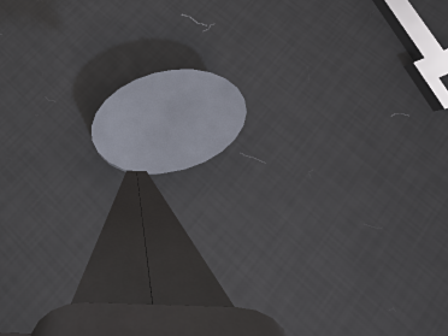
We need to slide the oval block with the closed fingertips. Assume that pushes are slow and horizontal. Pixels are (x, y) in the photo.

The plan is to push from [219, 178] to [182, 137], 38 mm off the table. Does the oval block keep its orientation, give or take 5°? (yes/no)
yes
